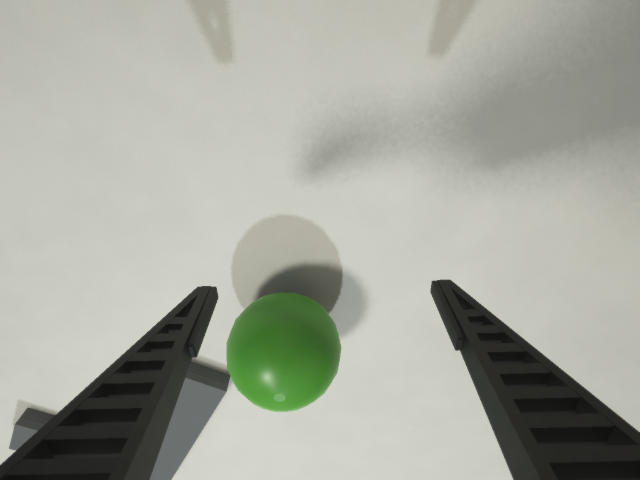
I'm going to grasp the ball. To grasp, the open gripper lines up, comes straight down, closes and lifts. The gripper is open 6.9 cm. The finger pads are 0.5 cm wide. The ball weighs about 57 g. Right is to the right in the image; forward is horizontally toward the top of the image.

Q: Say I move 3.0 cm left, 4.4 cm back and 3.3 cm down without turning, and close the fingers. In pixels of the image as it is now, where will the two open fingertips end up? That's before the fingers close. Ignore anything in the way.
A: [181, 326] and [332, 322]

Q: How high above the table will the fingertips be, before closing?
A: 3.5 cm

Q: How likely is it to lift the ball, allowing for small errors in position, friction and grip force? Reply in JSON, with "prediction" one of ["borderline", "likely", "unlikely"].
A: {"prediction": "unlikely"}

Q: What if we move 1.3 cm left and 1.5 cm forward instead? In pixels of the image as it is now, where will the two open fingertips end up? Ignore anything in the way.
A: [170, 251] and [396, 245]

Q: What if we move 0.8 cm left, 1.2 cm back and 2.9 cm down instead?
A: [217, 270] and [387, 266]

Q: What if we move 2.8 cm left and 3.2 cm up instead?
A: [76, 370] and [350, 363]
